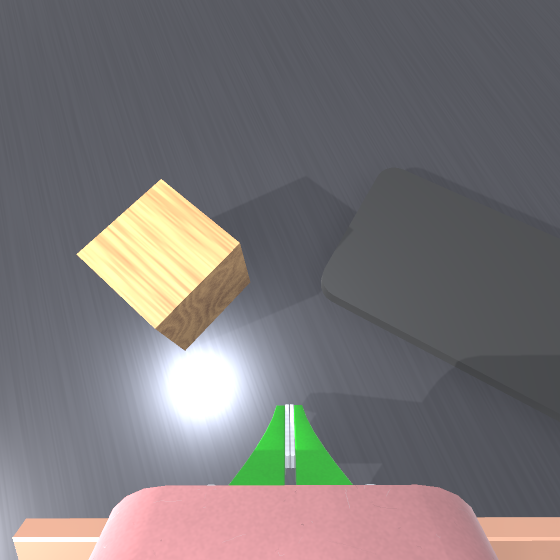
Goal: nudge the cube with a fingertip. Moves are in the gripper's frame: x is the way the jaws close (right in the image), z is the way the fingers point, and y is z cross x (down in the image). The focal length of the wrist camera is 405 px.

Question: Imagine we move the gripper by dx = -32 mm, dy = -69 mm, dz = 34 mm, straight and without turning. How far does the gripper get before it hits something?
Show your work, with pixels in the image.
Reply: Path of the gripper's tip: (289, 410) to (205, 207)
Height above the table: 7 mm to 23 mm
After 48 mm, a finger hits the cube at (227, 285).
Answer: About 48 mm
